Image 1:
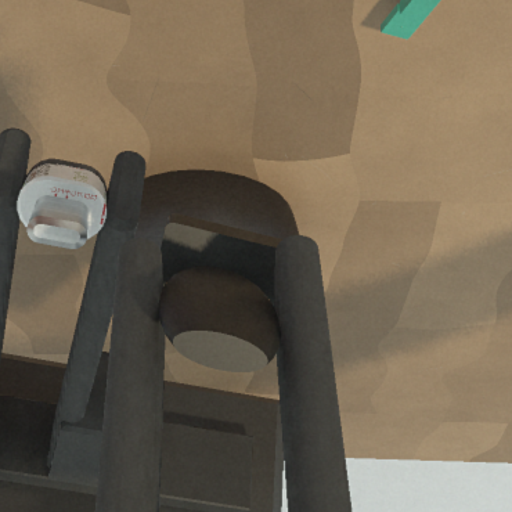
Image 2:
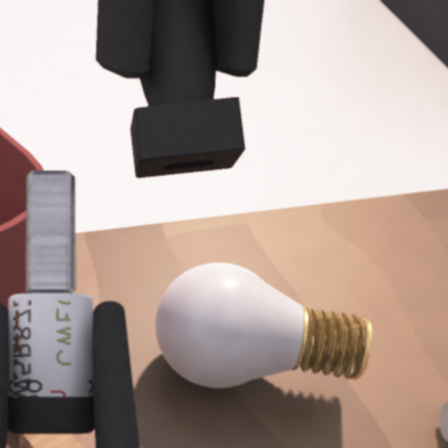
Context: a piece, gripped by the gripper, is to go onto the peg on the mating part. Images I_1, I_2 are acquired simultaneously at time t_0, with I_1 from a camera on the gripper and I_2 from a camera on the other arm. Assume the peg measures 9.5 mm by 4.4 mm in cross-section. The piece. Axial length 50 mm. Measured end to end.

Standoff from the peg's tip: 0.11 cm
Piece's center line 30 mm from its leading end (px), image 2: [170, 13]

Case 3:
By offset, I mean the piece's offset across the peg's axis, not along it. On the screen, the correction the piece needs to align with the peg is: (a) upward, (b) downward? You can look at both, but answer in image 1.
(a) upward

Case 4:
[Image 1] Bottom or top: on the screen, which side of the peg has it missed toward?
bottom
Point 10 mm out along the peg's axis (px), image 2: [50, 120]

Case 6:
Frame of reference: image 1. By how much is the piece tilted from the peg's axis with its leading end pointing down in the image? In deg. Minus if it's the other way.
1
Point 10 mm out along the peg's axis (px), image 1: [54, 246]
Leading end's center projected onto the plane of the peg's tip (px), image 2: [188, 170]
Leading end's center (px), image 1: [218, 269]
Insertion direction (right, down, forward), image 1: [-0.10, -0.18, 0.98]
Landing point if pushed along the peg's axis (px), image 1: [218, 267]
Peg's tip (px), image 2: [50, 171]
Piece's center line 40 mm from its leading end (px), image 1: [219, 330]
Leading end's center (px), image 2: [188, 165]

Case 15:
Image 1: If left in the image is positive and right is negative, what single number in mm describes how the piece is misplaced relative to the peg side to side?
-25.5 mm

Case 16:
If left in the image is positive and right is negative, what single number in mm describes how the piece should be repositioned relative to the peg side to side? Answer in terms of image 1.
+25.5 mm

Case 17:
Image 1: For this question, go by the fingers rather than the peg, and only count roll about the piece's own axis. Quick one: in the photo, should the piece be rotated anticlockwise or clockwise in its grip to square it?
It should be rotated anticlockwise in its grip.

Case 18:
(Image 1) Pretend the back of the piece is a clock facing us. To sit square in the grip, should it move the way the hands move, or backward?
It should move backward, 15°.
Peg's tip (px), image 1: [56, 233]
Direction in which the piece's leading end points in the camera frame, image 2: [0.10, 0.99, -0.09]

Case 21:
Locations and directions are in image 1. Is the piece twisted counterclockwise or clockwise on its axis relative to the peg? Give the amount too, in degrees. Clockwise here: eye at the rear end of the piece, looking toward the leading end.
Clockwise, 2°

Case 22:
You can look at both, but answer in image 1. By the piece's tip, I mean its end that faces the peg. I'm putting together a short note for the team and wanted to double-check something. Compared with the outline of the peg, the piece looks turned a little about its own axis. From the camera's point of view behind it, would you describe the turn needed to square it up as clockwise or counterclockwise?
Counterclockwise
